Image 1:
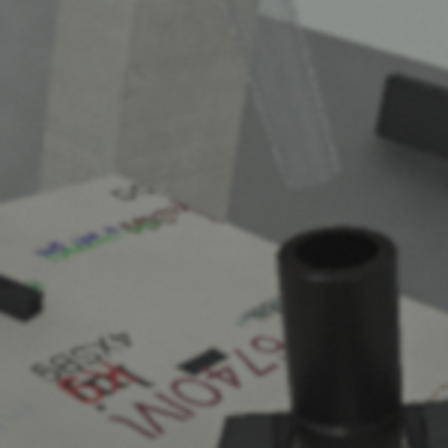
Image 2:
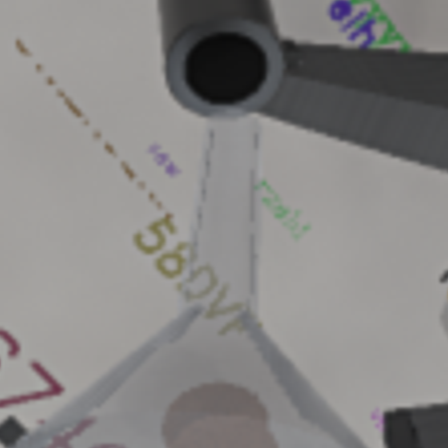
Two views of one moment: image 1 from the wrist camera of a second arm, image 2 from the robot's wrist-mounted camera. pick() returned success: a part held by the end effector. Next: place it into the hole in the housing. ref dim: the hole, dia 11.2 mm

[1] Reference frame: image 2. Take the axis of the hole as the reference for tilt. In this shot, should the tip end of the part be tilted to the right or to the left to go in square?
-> It should be tilted to the left.
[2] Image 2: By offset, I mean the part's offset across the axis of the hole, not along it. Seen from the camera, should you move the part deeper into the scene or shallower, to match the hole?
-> Shallower
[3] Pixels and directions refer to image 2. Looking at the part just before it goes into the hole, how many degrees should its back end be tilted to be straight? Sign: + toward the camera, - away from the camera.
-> +10°
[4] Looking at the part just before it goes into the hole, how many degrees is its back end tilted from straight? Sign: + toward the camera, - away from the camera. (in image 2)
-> -10°
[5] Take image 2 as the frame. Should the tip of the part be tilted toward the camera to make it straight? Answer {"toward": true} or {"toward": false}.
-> {"toward": false}
